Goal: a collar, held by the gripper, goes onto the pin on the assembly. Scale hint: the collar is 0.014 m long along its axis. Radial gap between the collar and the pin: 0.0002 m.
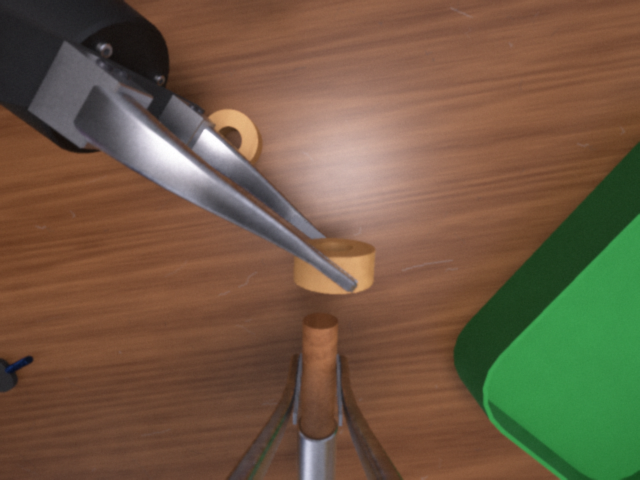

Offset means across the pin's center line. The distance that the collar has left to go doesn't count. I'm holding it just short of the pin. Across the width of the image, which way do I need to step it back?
To the left.

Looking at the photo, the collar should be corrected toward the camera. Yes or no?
Yes

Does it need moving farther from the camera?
No.

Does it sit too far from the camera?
Yes.
